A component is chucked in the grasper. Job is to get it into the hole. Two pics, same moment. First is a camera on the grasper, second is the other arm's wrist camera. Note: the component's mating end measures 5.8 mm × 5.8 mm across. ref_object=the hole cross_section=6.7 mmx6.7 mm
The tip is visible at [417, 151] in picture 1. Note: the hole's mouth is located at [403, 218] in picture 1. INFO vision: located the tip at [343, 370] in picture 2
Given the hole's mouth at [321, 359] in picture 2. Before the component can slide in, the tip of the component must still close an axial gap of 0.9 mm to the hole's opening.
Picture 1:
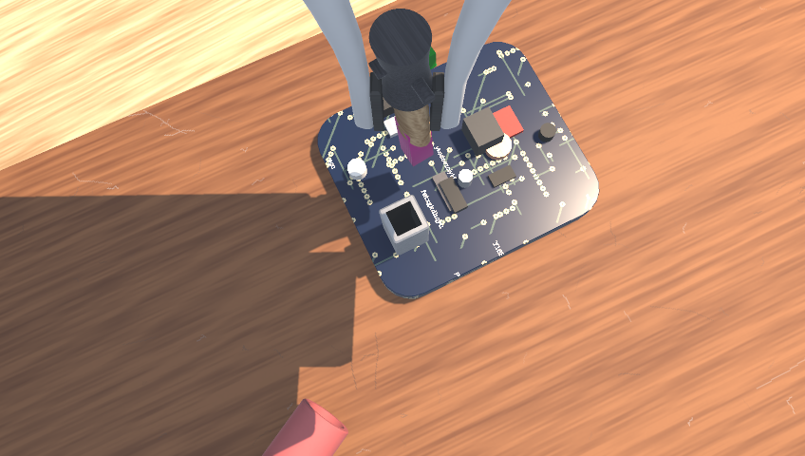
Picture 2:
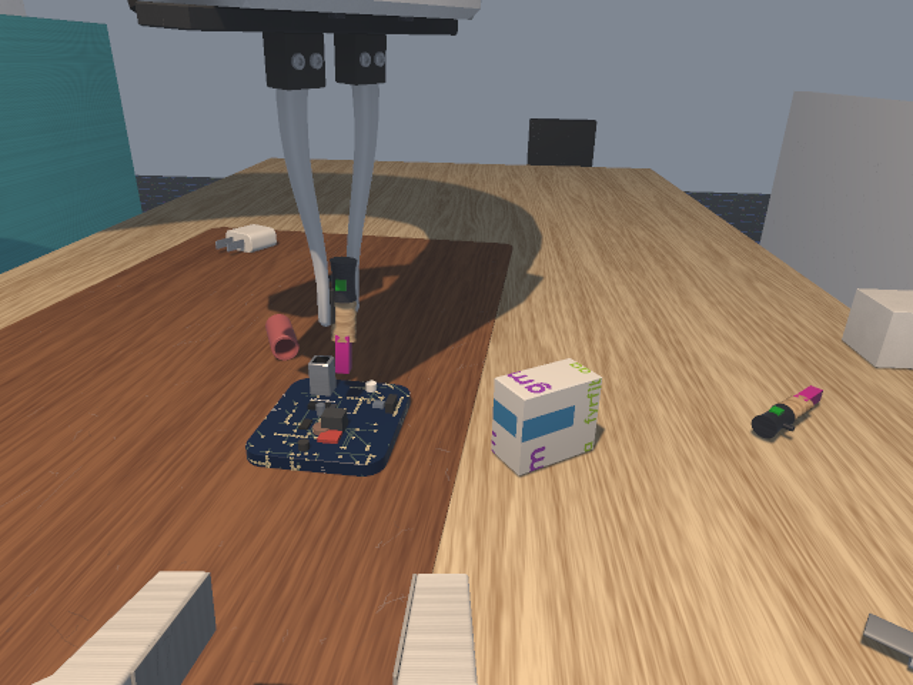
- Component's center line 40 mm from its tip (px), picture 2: [343, 282]
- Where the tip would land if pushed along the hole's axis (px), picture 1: [417, 153]
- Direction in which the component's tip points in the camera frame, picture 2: [-0.07, 0.92, 0.39]
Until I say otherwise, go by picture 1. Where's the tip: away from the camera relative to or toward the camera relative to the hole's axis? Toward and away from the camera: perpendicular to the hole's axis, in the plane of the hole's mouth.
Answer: Away
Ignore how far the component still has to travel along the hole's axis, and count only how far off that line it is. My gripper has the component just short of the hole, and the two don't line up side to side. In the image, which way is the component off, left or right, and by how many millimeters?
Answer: Right, 4.4 mm
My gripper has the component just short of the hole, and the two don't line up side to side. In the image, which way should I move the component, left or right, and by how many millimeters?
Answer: Left, 4.4 mm
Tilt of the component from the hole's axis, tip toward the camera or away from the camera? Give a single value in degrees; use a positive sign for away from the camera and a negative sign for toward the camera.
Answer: -2
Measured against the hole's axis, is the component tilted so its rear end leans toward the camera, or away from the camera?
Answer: Away
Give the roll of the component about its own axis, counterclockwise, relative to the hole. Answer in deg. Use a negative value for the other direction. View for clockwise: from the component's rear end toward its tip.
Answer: 5
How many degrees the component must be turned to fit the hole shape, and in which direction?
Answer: 5° clockwise
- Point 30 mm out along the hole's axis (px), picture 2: [316, 297]
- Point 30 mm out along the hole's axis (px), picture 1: [398, 179]
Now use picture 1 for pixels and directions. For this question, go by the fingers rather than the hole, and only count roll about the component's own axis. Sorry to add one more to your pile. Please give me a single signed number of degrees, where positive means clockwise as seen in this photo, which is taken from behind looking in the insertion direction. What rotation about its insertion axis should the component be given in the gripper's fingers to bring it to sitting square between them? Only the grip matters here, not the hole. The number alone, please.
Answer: 31
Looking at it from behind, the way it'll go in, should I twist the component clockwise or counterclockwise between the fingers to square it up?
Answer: clockwise
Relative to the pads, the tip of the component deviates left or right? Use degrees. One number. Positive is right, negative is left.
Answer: 4
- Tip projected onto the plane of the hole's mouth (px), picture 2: [343, 372]
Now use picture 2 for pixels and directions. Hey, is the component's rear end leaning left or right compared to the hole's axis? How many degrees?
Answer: Right, 3°
